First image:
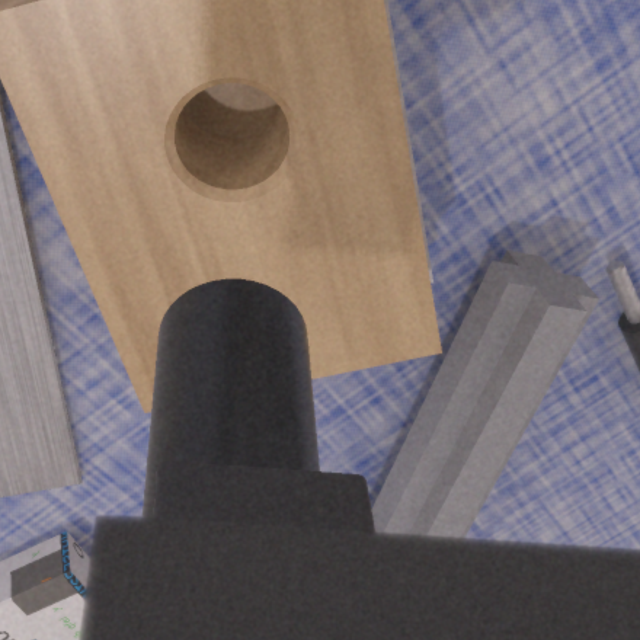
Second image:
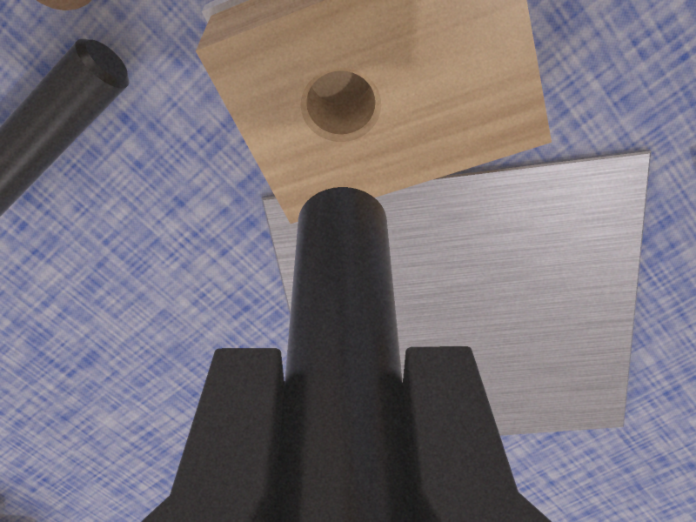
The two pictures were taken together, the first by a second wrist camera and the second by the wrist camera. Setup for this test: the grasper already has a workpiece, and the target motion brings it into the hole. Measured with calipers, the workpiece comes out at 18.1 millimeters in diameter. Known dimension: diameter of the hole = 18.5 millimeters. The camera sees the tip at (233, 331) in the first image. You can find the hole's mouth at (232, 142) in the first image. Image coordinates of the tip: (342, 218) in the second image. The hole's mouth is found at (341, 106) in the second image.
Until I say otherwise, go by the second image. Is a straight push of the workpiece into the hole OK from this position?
Yes. It's lined up and straight, so guide it straight in.
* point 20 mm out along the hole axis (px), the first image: (232, 207)
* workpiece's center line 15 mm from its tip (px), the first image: (233, 411)
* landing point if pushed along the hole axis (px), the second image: (340, 106)
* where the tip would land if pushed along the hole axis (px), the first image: (232, 142)

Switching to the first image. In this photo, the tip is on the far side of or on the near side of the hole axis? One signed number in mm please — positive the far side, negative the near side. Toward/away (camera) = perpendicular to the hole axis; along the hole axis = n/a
0.0
